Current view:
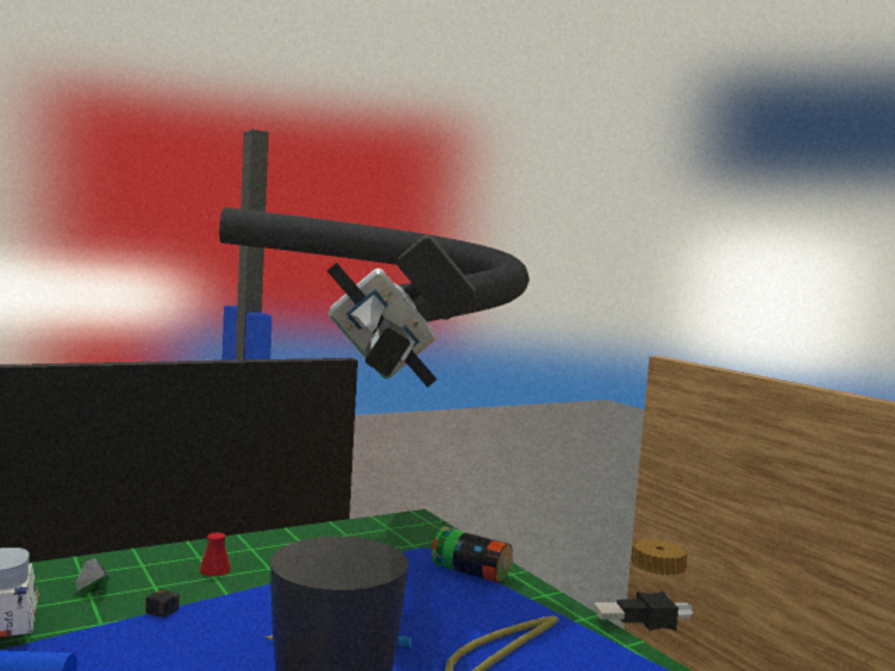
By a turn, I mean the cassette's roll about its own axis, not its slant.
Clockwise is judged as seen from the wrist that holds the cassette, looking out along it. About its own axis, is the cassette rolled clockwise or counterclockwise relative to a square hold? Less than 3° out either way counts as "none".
clockwise

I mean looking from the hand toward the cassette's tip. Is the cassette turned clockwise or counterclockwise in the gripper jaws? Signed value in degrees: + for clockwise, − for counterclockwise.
+17

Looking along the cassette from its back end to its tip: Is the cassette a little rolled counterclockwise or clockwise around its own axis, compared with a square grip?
clockwise

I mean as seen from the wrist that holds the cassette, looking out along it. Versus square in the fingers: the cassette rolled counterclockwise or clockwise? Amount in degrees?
17° clockwise
